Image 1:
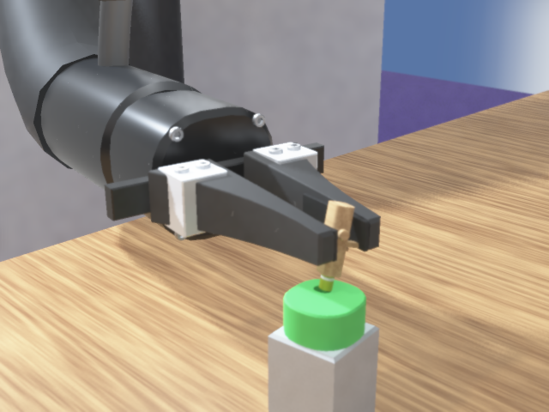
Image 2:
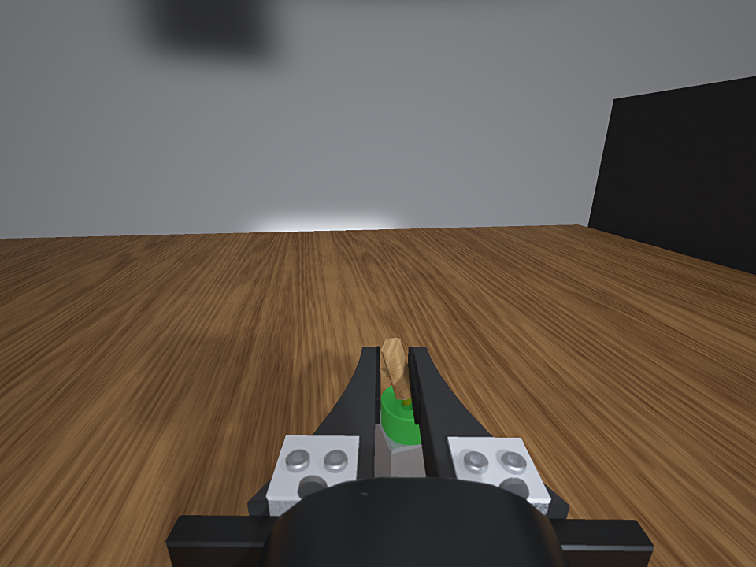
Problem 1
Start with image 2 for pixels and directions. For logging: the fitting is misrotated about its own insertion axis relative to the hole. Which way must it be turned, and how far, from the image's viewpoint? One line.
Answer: counterclockwise 33 degrees
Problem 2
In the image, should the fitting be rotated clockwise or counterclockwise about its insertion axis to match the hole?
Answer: counterclockwise
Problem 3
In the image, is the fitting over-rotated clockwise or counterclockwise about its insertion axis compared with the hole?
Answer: clockwise
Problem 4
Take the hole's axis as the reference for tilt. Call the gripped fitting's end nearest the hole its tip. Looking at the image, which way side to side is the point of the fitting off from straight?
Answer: Right
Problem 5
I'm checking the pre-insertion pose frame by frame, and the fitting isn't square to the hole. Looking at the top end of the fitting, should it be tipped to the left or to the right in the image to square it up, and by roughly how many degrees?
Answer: To the right, about 15°
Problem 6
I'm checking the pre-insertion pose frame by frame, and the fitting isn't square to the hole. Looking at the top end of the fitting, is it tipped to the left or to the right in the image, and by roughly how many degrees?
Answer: To the left, about 15°
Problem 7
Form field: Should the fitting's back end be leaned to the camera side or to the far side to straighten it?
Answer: The back end should be leaned 6° to the far side.
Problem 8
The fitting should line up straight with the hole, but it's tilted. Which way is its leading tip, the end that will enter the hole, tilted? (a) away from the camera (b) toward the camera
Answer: a
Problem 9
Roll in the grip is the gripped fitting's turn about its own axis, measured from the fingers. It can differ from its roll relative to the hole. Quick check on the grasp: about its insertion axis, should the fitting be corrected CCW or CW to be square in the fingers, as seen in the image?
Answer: CCW
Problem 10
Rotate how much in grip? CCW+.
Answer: +16°
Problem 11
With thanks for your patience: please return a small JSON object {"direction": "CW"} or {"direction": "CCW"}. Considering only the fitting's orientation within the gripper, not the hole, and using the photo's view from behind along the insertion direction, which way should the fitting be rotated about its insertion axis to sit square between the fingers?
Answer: {"direction": "CCW"}
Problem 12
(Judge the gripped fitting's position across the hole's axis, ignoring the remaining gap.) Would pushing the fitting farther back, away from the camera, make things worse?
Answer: Yes
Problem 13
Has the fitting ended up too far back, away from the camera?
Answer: Yes
